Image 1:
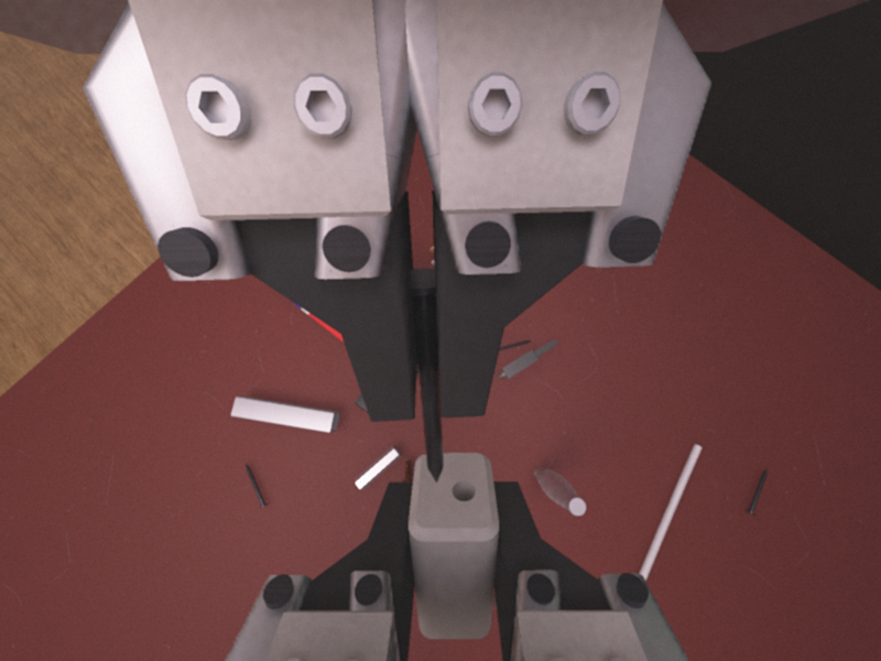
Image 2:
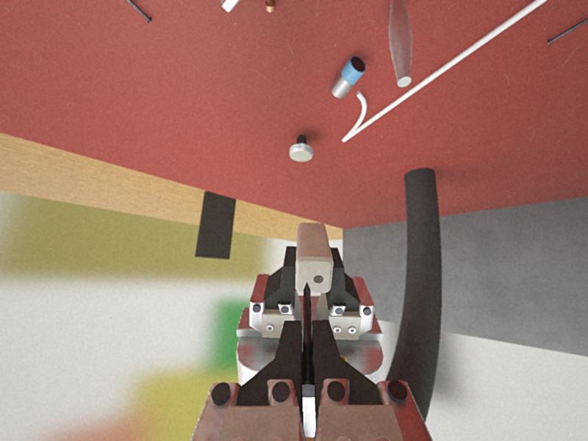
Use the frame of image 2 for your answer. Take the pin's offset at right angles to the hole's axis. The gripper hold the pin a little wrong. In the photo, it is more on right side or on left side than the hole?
Left side

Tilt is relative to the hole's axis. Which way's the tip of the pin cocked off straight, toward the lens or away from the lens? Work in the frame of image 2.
Toward

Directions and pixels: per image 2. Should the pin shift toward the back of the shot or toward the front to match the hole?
Toward the back

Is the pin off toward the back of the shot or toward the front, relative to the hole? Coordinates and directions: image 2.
Toward the front

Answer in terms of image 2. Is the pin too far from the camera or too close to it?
Too close to the camera, by 0.8 mm.
